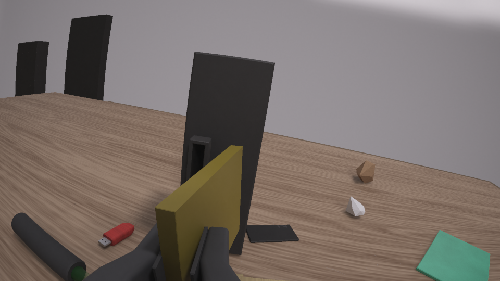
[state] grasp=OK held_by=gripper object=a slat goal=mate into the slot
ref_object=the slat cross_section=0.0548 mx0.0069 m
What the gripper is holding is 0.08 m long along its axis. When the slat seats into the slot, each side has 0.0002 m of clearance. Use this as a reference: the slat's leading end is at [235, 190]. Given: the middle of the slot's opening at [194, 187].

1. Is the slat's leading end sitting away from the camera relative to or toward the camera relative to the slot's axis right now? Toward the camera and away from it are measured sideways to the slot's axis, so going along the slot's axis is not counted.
Toward
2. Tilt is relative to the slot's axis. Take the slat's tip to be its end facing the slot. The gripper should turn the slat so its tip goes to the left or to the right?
So the tip goes to the left.
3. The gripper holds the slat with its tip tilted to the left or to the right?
The tip is tilted to the right.
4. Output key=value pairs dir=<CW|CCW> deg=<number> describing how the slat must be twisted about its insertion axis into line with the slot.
dir=CW deg=6
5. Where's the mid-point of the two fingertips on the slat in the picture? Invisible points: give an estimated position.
[192, 242]
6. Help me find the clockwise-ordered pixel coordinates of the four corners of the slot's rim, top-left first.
[192, 143], [204, 145], [197, 224], [186, 222]
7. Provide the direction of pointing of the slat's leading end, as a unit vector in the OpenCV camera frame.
[0.21, -0.21, 0.96]
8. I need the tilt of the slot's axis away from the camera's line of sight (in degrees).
28°
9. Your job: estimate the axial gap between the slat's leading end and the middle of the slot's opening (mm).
3.9 mm
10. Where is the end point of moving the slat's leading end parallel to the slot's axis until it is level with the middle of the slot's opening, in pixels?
[235, 187]
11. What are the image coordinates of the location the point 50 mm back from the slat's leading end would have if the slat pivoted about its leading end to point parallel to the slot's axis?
[228, 239]
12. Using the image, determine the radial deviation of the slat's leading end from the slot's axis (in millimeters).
25.5 mm
